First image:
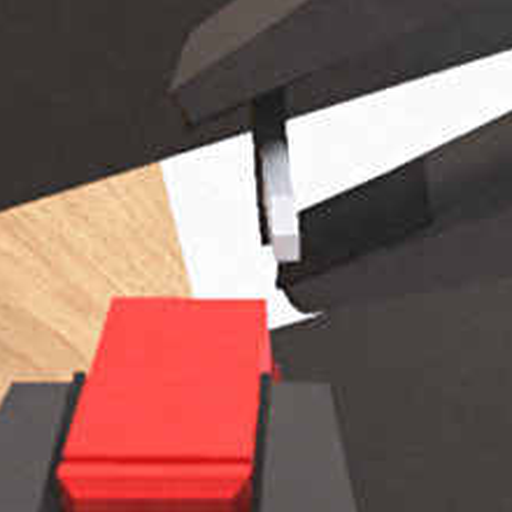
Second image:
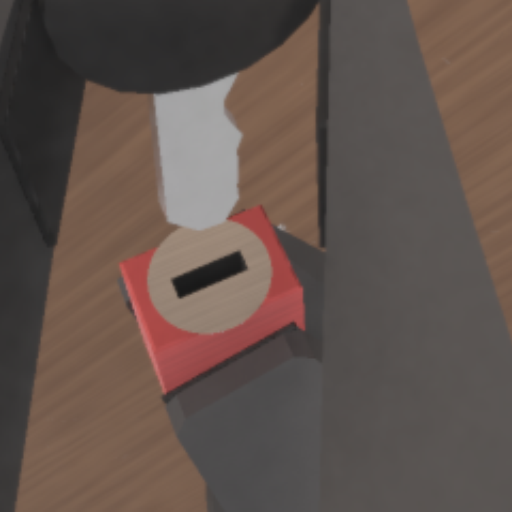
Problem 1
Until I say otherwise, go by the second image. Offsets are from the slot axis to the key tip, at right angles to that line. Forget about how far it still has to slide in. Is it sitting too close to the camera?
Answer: Yes
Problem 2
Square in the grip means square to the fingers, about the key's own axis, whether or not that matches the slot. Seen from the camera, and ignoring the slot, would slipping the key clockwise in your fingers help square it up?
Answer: Yes
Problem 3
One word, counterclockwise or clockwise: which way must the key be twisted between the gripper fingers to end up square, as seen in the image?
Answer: clockwise
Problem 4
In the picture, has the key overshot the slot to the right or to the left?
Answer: It has overshot to the right.
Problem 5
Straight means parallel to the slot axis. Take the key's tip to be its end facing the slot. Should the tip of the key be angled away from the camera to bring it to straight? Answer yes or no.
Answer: yes
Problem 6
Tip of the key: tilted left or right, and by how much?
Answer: Left by 4°
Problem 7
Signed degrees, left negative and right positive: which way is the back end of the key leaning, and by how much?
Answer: +4°
